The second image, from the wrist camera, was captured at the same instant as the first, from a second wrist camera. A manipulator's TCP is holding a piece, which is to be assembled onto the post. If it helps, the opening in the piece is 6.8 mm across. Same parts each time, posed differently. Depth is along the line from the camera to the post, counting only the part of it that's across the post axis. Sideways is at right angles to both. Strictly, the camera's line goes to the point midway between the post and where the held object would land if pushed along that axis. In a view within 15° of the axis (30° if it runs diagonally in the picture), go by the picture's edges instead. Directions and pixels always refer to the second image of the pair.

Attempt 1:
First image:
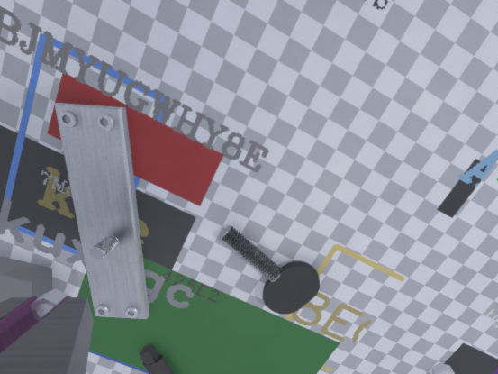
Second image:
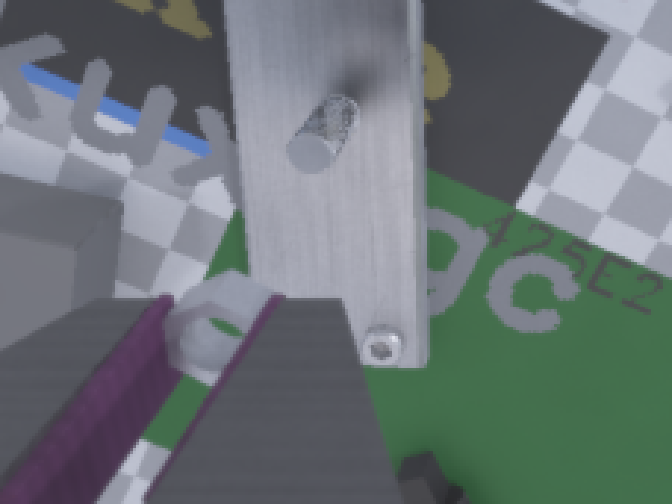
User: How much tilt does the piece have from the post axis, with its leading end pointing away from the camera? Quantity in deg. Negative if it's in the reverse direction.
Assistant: 0.0
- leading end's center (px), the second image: (237, 311)
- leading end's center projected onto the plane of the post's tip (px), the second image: (313, 199)

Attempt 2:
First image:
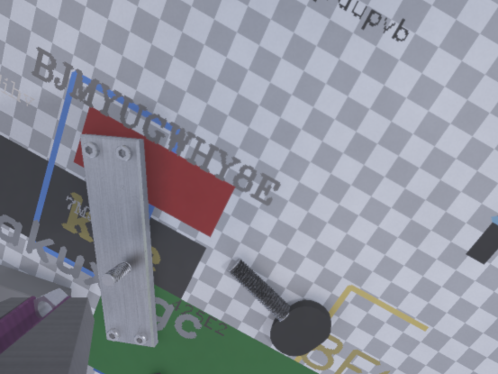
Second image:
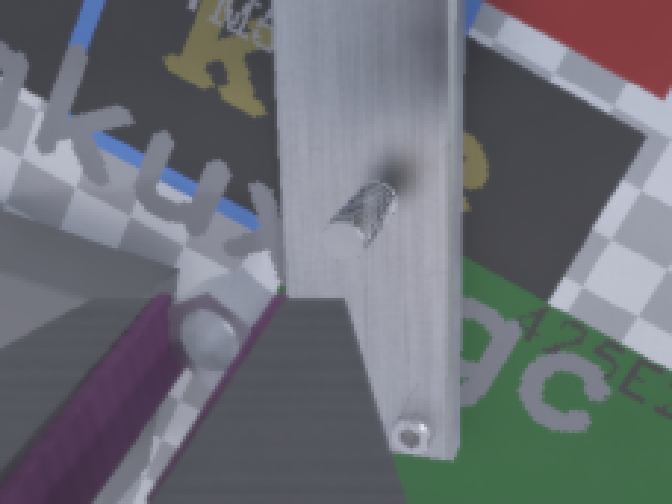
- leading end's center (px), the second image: (245, 313)
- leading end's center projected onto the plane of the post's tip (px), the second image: (332, 217)

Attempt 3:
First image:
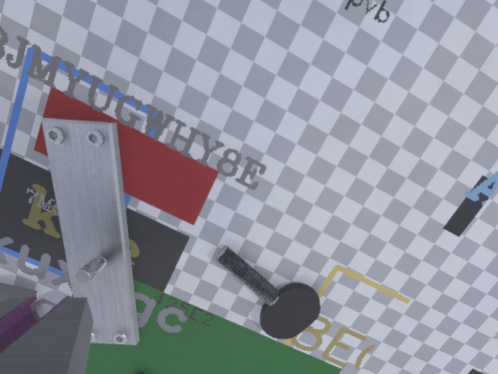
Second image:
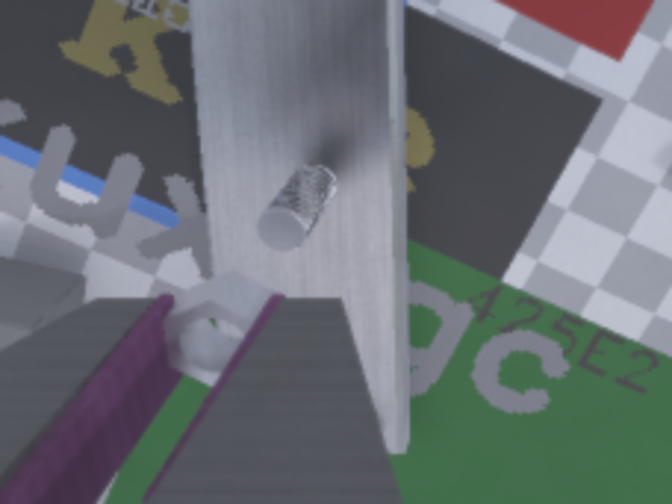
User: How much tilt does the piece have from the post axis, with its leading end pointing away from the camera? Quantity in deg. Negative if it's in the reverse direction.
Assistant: -1.8
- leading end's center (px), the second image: (237, 311)
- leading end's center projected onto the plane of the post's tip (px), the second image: (283, 246)

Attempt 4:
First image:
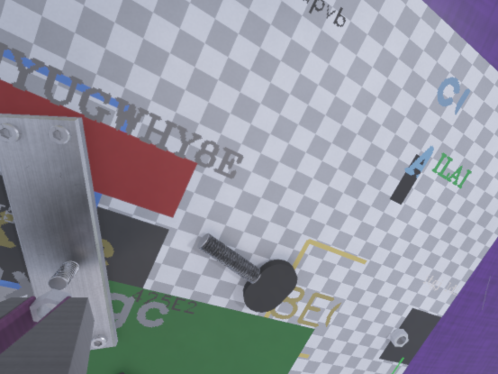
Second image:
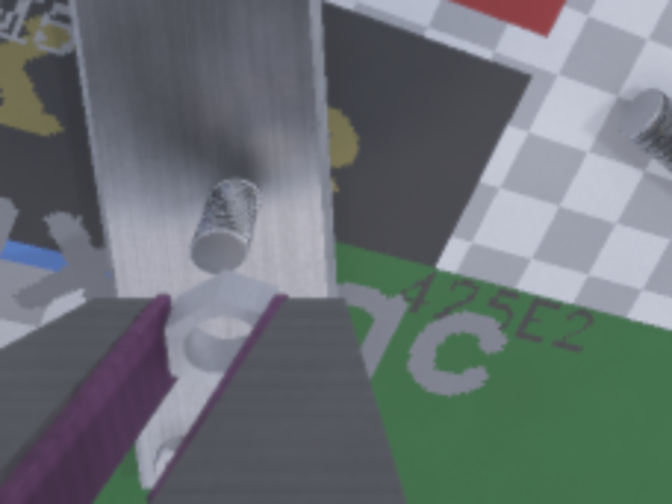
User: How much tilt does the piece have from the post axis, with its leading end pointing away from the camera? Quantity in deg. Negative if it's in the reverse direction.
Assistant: 0.0
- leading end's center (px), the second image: (230, 311)
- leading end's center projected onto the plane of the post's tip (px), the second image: (240, 273)

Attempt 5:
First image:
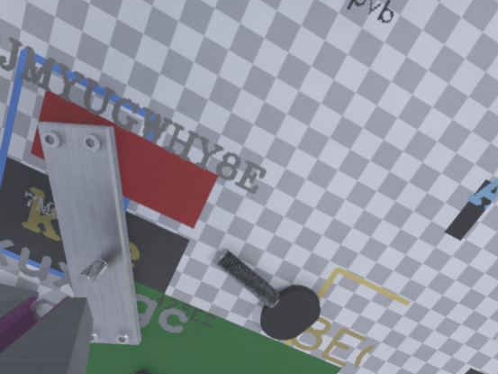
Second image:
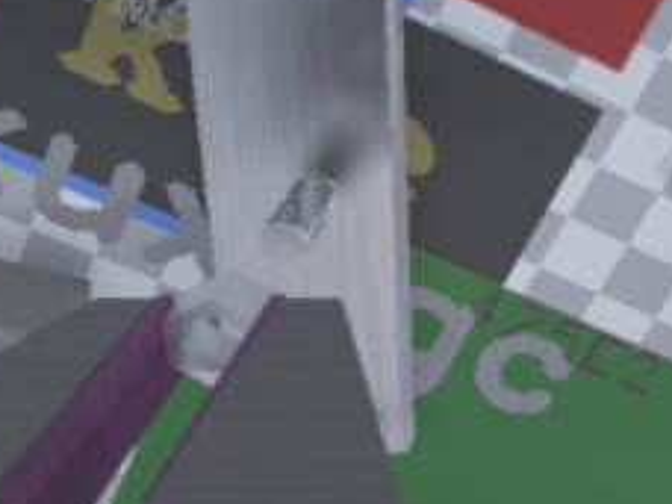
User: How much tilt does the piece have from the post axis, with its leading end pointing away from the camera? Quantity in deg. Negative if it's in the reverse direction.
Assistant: 0.0
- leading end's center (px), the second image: (237, 311)
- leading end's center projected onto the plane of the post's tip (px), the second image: (282, 244)

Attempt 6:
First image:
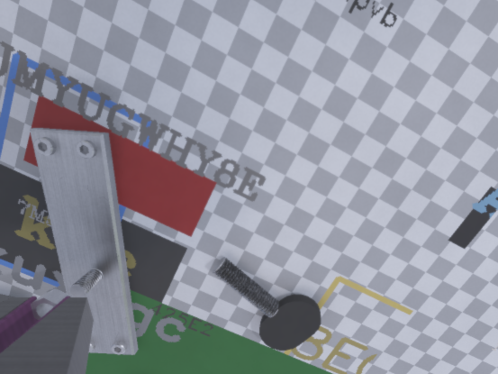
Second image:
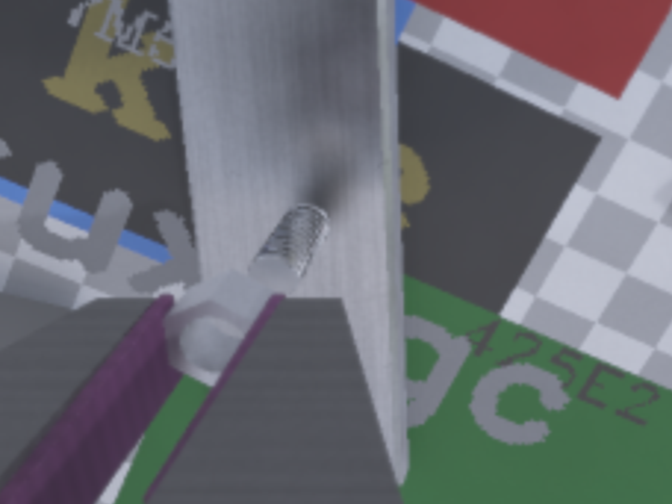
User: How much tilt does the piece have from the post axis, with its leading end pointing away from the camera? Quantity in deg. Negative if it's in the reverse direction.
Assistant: 0.0
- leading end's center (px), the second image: (238, 311)
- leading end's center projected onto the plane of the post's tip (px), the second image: (269, 264)
